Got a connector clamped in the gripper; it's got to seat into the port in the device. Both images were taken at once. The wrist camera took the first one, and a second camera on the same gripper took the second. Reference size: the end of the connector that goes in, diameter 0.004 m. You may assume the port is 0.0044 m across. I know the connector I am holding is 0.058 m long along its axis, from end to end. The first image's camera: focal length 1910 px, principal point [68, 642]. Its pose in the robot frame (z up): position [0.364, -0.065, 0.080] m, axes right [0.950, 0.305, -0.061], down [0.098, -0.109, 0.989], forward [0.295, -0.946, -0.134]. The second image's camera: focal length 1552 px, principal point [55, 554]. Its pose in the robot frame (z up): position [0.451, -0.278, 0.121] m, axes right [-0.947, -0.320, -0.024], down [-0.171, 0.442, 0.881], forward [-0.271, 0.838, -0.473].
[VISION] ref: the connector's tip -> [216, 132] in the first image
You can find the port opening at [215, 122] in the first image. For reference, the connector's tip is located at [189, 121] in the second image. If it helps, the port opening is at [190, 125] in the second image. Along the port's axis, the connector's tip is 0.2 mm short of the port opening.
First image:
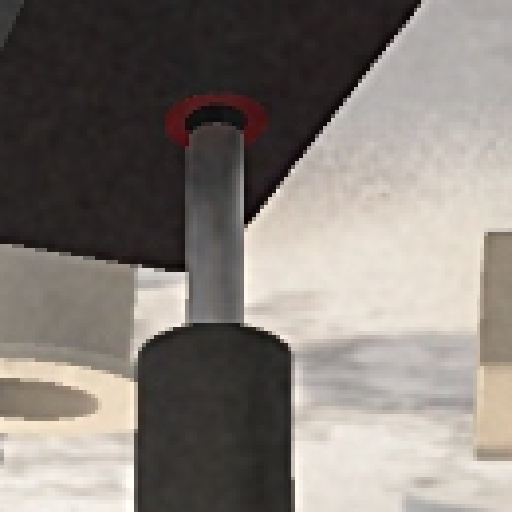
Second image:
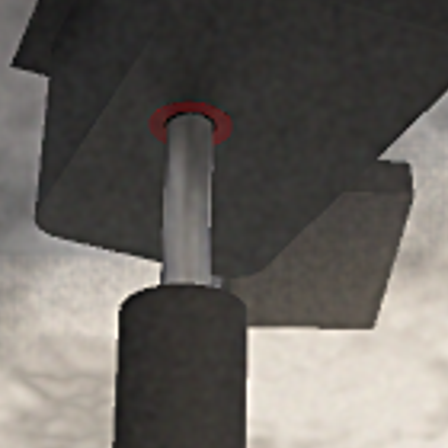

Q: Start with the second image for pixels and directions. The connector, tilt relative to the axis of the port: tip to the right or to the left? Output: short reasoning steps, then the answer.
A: Tip at [189, 121]
20 mm back along its center line: [182, 335]
If it were straight, that would be at [174, 335]
The difference has a component of 8.6 px to the right
At about 12.25 px/mm, that's 8.6 / 12.25 = 0.7 mm
Its tail end leans asin(0.7 / 20) = 2° that way, so its tip points to the left
Answer: left
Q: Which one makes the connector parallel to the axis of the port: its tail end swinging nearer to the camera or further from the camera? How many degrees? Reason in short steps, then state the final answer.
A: Tip at [189, 121]
20 mm back along its center line: [182, 335]
If it were straight, that would be at [174, 335]
The difference has a component of 0.1 px nearer to the camera
At about 5.26 px/mm, that's 0.1 / 5.26 = 0.0 mm
Its tail end leans asin(0.0 / 20) = 0° that way
Answer: 0°
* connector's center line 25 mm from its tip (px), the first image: [214, 454]
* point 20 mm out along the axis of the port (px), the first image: [224, 377]
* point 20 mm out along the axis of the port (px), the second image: [174, 337]
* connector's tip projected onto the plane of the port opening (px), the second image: [190, 119]
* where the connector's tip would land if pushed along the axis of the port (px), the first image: [216, 129]
